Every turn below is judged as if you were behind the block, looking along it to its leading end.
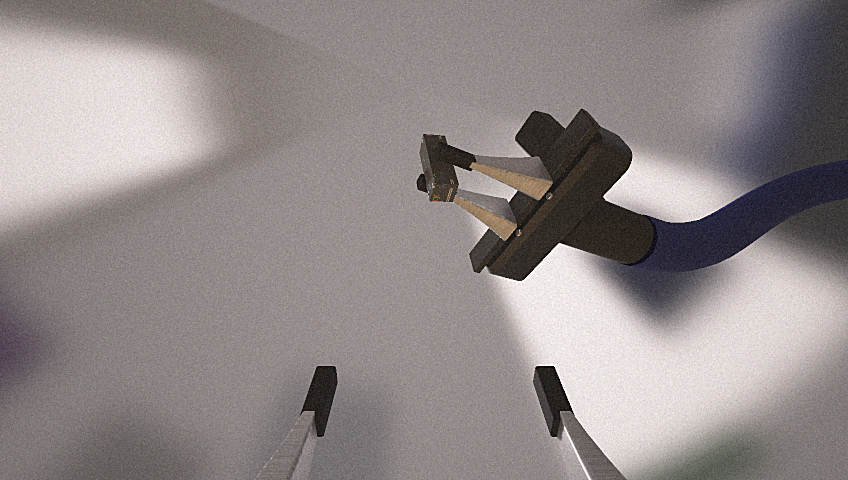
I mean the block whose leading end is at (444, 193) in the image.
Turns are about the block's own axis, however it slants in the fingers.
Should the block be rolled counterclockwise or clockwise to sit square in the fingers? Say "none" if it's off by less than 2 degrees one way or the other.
Counterclockwise

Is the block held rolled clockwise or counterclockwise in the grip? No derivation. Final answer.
Clockwise
